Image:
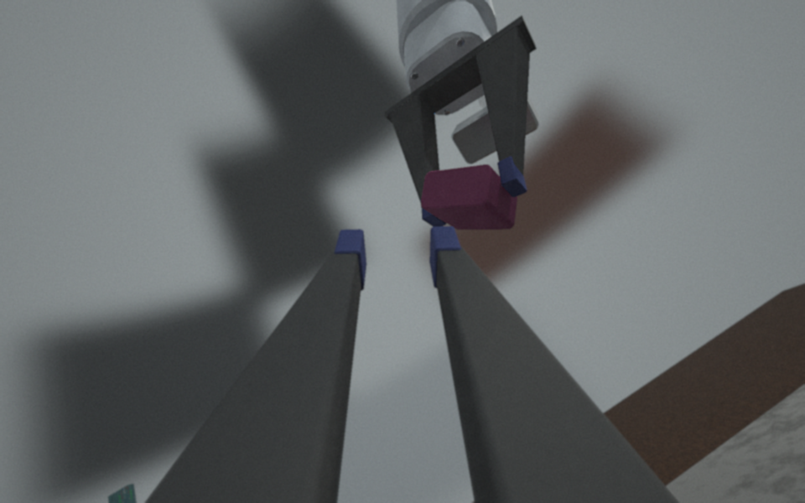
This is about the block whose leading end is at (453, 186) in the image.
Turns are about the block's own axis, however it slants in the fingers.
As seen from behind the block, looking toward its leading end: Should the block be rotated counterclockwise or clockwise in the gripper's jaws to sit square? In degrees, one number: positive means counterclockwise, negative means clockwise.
-19
